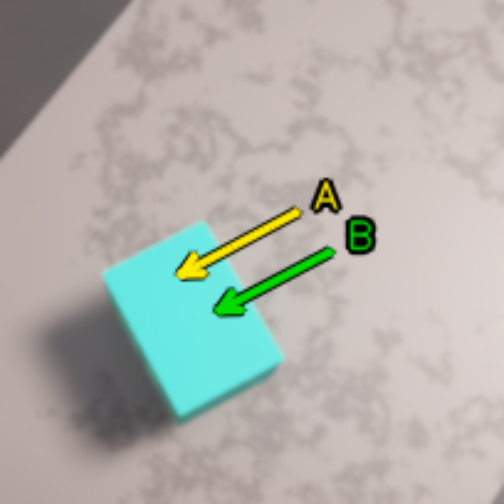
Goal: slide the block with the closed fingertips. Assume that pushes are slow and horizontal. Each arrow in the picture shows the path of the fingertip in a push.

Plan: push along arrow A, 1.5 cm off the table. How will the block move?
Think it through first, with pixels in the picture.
The push goes from [296, 212] to [181, 274].
In the picture, it goes mostly left.
The center of mass is at [190, 328].
The push's line passes above the center of mass.
Pushing left, above the center of mass, turns it counterclockwise.
Answer: It slides, and turns counterclockwise by about 35° (seen from above).
